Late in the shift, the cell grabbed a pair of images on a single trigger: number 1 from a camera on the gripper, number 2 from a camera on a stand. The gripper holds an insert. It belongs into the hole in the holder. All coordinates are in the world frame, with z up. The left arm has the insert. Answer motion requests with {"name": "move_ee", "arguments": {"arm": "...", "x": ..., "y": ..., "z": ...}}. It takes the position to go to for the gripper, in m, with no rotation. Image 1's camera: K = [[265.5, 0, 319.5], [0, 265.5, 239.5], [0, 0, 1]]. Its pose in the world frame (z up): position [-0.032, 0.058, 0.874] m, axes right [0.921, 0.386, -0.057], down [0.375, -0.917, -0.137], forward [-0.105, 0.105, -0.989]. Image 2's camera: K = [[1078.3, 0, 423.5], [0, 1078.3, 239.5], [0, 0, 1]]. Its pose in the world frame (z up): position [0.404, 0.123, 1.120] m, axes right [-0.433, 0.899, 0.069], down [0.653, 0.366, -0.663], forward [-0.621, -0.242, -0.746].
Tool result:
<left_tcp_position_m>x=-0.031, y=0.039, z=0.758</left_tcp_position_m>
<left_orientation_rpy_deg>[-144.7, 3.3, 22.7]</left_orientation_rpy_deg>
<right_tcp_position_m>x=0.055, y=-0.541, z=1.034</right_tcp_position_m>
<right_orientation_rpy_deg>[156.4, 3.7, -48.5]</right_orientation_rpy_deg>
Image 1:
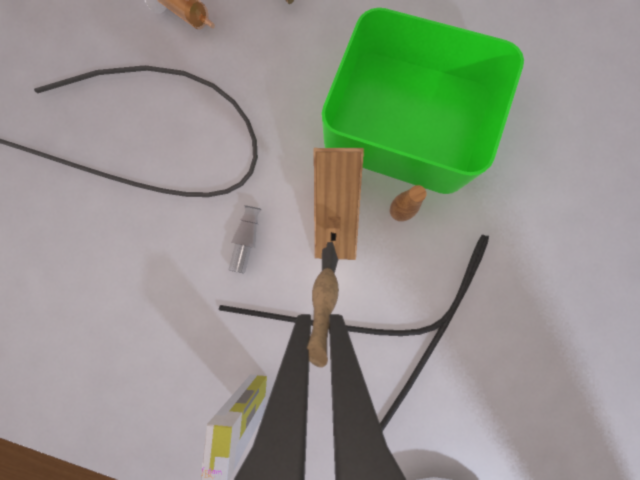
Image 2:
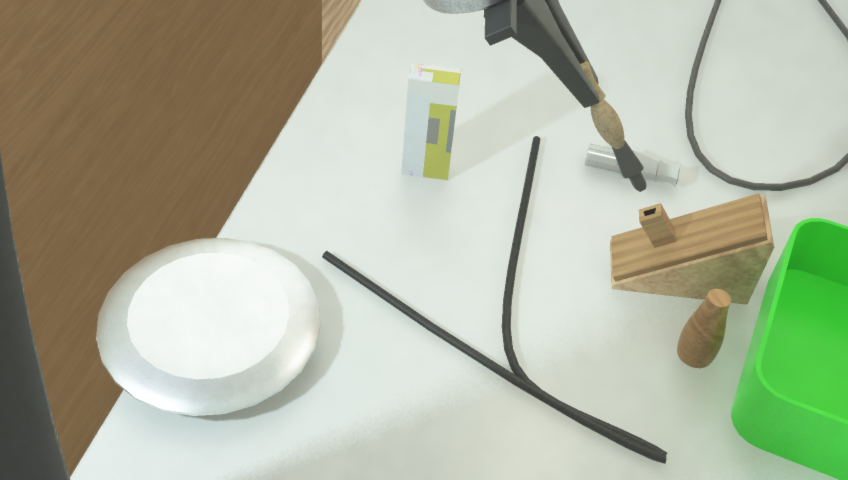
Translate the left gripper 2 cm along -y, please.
{"name": "move_ee", "arguments": {"arm": "left", "x": -0.031, "y": 0.019, "z": 0.758}}
